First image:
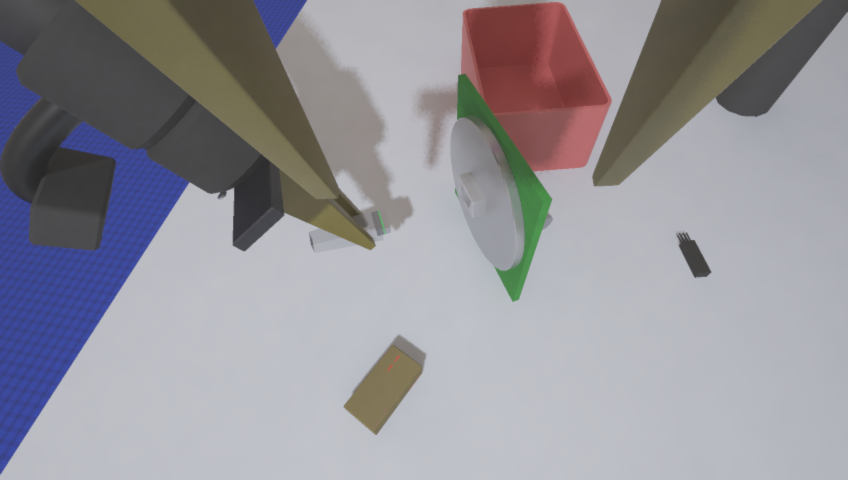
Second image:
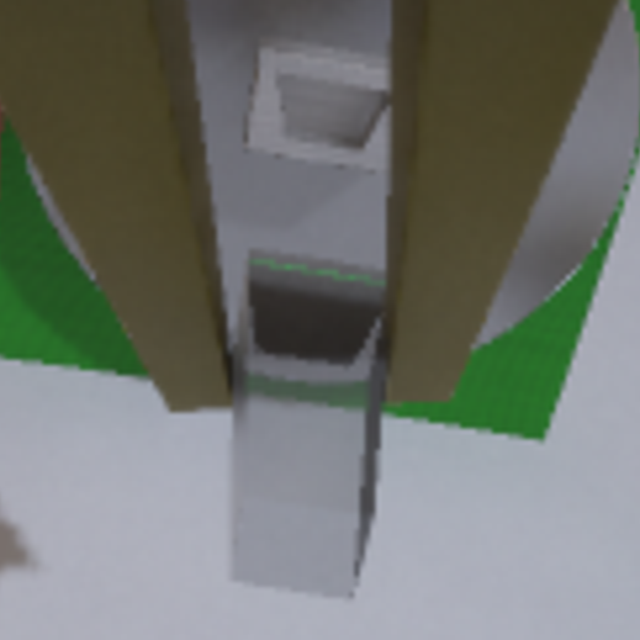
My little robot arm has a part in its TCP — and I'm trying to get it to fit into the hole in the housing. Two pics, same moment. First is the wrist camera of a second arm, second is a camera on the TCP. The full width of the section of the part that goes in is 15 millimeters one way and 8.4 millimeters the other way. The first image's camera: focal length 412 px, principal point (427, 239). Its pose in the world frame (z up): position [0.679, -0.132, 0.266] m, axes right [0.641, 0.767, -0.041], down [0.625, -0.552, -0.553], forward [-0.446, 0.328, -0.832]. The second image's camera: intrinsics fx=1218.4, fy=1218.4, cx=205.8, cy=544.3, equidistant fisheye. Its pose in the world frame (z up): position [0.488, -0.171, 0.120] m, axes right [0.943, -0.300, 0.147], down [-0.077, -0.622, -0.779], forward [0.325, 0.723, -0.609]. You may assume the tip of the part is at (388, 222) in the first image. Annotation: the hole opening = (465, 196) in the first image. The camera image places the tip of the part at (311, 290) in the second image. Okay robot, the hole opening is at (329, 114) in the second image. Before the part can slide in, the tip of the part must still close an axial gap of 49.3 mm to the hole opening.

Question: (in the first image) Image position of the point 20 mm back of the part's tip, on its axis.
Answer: (356, 230)

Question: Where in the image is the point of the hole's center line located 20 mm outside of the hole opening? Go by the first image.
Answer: (434, 206)

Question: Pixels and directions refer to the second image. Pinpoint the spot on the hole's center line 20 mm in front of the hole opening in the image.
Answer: (337, 159)

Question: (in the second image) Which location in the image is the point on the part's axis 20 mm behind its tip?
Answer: (308, 378)

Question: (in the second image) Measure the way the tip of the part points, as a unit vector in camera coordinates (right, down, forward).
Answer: [0.09, -0.60, 0.79]

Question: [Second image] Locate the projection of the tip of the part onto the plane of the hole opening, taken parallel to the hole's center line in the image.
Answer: (299, 146)

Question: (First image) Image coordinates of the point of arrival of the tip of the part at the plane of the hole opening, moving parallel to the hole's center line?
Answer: (462, 198)

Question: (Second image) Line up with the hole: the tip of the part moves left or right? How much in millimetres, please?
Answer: 5 mm right

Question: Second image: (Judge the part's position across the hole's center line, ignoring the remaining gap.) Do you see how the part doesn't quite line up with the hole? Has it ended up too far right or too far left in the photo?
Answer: It's ended up too far left.

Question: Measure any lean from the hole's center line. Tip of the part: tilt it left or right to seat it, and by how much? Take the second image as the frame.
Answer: Left by 3°

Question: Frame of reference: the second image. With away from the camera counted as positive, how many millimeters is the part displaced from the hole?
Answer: 5 mm

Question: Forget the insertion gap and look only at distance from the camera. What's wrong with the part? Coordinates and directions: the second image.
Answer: Too far from the camera.

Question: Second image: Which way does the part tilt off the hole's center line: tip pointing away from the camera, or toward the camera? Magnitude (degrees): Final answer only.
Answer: 1 degree away

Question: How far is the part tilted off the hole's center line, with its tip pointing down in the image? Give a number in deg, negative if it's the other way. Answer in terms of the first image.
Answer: 2

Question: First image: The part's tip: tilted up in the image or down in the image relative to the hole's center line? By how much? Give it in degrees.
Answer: 2 degrees down

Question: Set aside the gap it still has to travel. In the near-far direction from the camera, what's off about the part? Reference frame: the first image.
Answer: It's too far from the camera.

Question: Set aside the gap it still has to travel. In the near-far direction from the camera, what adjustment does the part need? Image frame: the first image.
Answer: Move it nearer the camera.
